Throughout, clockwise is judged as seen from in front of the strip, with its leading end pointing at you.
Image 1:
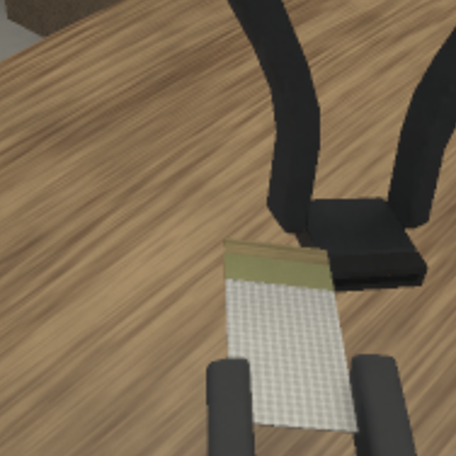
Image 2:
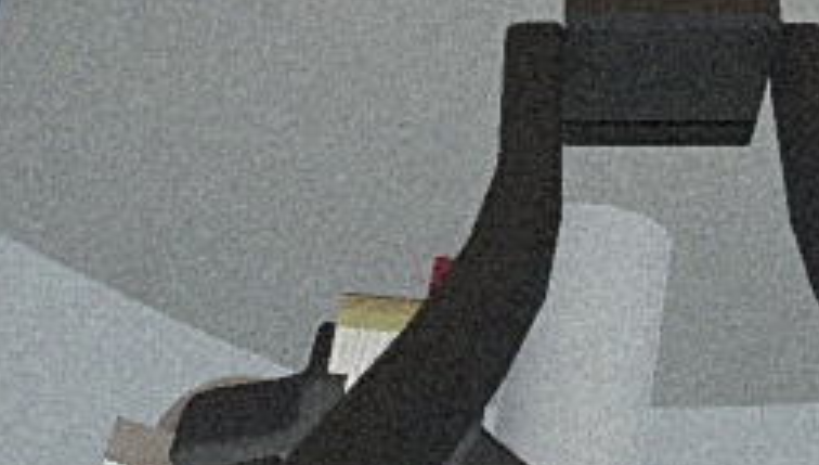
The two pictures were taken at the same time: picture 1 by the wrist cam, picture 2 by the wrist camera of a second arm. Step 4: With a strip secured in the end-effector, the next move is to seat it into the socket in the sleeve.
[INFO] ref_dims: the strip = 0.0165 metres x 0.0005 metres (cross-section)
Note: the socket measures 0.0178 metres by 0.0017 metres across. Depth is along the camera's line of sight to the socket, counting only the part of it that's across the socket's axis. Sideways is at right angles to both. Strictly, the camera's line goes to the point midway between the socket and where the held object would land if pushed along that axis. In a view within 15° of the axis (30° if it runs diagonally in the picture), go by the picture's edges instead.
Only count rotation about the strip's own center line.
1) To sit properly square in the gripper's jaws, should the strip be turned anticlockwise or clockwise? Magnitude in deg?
Clockwise, 10°
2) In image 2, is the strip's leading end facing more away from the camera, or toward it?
Toward
